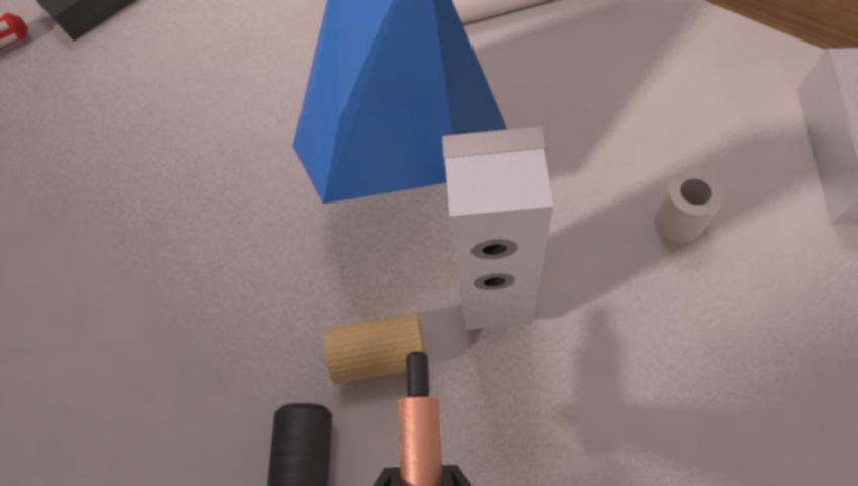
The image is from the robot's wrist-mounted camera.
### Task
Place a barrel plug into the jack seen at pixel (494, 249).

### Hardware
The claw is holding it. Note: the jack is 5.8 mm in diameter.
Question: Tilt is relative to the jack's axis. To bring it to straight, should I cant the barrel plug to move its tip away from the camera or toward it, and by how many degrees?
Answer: Tip away from the camera, 6°

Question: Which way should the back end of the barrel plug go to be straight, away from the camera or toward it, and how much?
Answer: Toward the camera, 6 degrees.

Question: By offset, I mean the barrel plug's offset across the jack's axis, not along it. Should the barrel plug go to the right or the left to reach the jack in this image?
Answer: The right

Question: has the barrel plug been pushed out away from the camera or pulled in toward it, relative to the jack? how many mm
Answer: pushed out away from the camera, 20.6 mm
